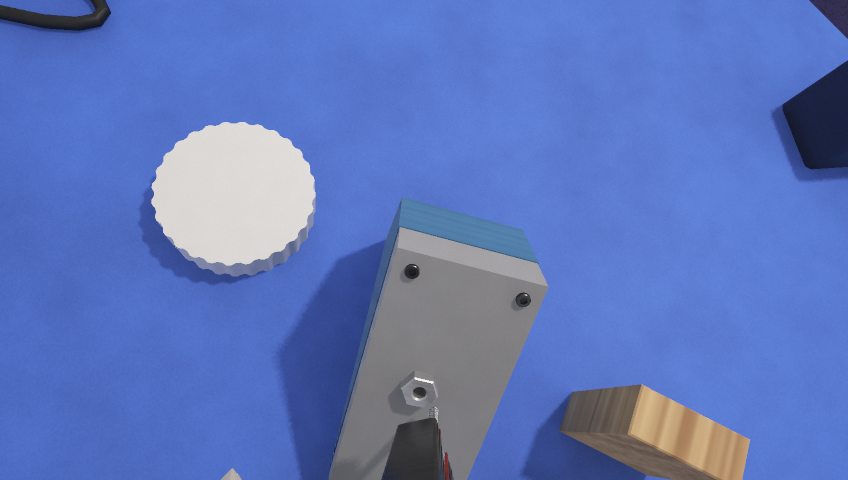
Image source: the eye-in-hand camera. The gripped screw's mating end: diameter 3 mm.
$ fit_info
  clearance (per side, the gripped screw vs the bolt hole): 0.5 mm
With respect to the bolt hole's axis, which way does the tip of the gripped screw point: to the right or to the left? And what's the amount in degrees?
Hard to tell from this view: probably between 6° left and 22° right. A closer look or another angle would help.
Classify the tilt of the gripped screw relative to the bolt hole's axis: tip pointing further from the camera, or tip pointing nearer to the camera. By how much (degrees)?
Hard to tell from this view: somewhere between 16° nearer and 18° further. A closer look or another angle would help.
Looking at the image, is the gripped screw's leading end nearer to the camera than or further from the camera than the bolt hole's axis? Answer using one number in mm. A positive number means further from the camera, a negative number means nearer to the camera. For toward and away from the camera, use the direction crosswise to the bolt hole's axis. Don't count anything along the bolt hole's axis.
+4.8
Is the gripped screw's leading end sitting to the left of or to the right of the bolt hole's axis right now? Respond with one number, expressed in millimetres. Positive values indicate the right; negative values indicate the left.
+4.2
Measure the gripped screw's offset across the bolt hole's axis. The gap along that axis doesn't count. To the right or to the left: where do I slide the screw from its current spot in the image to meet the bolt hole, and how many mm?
To the left, 4.2 mm
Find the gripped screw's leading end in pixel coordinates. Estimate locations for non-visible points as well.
(433,410)
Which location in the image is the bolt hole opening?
(419,393)
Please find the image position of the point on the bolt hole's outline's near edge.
(419,388)
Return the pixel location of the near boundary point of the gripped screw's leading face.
(433,406)
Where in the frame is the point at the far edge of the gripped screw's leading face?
(433,414)
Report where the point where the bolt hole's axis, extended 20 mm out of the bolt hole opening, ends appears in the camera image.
(419,444)
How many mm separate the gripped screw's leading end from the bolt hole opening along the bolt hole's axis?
1.6 mm
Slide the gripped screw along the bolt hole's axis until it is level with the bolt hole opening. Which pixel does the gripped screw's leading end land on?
(433,406)
